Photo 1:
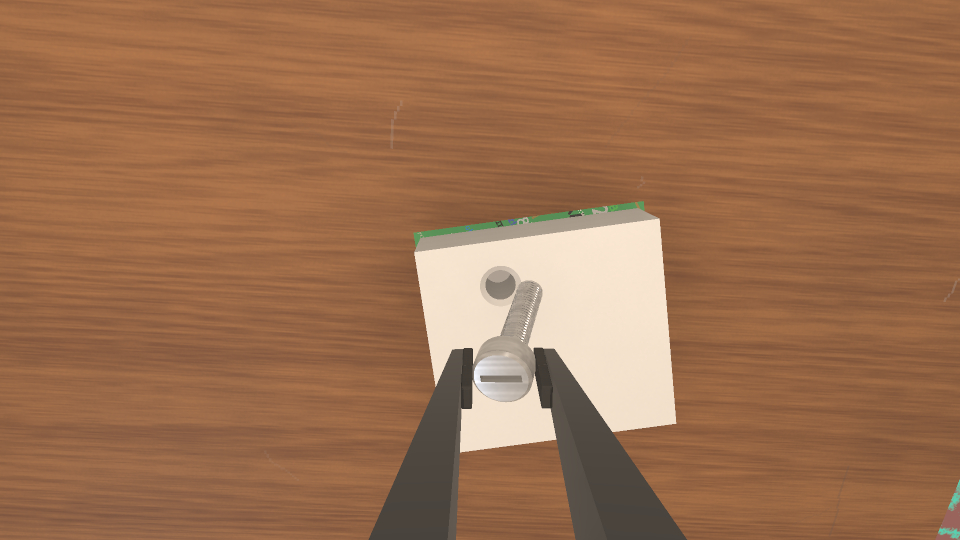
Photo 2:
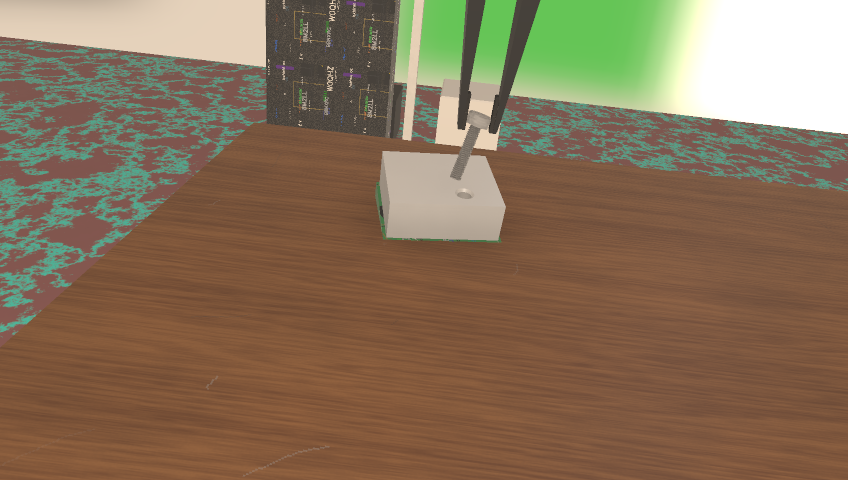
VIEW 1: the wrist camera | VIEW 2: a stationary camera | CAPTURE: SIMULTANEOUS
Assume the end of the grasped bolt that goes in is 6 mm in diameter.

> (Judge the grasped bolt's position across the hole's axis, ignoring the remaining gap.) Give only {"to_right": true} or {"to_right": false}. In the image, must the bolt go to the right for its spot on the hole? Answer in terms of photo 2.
{"to_right": true}
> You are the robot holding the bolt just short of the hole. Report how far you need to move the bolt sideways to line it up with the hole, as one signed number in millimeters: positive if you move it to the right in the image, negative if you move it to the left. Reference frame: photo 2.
+6 mm
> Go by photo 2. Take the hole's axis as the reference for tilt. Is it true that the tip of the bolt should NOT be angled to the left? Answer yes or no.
yes
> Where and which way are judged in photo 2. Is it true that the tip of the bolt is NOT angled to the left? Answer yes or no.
no
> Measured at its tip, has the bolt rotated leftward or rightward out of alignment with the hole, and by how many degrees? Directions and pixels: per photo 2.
Leftward, 12°
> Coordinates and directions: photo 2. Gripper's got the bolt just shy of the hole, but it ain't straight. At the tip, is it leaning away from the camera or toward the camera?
Toward
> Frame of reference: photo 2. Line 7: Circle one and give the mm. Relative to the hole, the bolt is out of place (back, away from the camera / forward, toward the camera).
Forward, toward the camera, 2 mm
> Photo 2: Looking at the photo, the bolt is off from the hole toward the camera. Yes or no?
Yes
